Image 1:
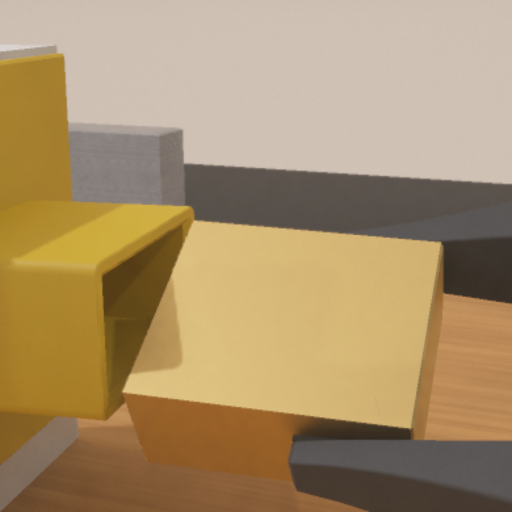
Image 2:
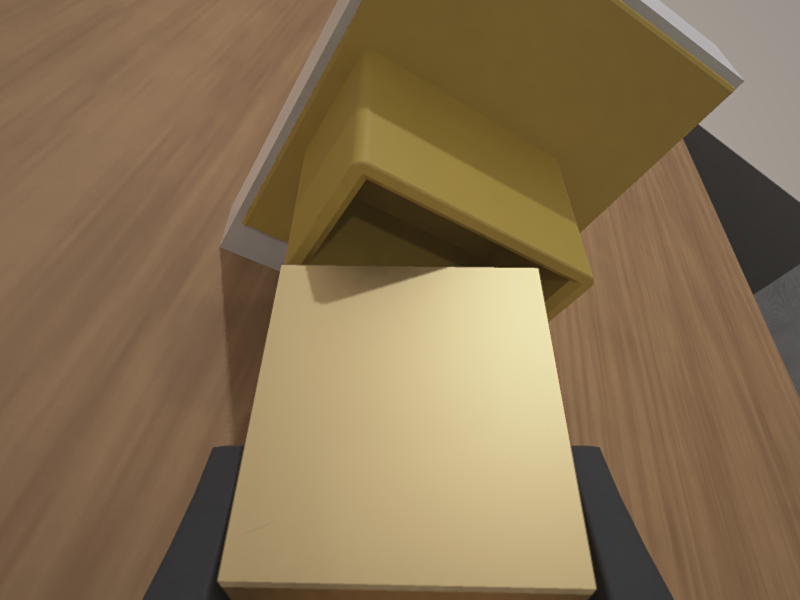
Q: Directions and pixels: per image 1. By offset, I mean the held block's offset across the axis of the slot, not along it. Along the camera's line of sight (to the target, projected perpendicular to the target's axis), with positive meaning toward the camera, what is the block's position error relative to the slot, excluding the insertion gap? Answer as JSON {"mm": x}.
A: {"mm": 1.9}
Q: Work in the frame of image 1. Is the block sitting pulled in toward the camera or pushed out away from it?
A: Pulled in toward the camera, 1.9 mm.
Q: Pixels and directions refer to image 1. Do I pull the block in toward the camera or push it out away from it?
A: Push it out away from the camera, 1.9 mm.
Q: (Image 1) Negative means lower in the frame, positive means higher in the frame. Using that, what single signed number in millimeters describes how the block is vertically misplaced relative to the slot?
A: -8.4 mm
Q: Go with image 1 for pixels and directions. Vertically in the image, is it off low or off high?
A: Low
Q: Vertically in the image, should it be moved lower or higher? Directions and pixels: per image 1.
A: Higher
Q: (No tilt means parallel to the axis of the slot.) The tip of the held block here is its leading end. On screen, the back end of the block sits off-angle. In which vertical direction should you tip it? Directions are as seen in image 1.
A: Up
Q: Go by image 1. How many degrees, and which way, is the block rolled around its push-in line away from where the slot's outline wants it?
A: 32° counterclockwise.
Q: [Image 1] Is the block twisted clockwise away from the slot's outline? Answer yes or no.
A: No
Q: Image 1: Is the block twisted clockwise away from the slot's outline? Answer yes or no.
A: No
